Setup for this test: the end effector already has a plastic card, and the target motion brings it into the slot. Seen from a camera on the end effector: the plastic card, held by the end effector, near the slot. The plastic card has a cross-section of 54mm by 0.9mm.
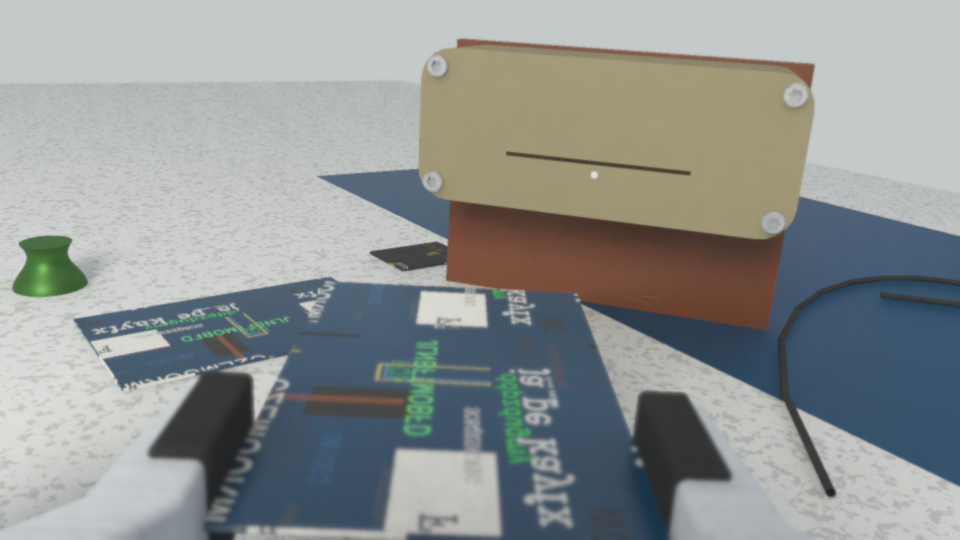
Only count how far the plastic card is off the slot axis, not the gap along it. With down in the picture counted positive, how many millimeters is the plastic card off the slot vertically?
15.4 mm
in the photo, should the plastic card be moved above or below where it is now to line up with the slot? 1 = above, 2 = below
1
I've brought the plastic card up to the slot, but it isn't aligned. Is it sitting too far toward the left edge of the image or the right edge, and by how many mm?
The left edge, 17.6 mm
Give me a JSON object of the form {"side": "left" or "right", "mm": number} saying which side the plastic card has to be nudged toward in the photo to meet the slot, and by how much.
{"side": "right", "mm": 17.6}
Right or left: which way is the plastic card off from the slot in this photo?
It's off to the left.
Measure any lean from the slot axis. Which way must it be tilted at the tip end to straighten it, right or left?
right
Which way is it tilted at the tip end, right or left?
left
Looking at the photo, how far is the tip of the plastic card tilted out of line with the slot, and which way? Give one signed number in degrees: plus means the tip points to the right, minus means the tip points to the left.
-18°
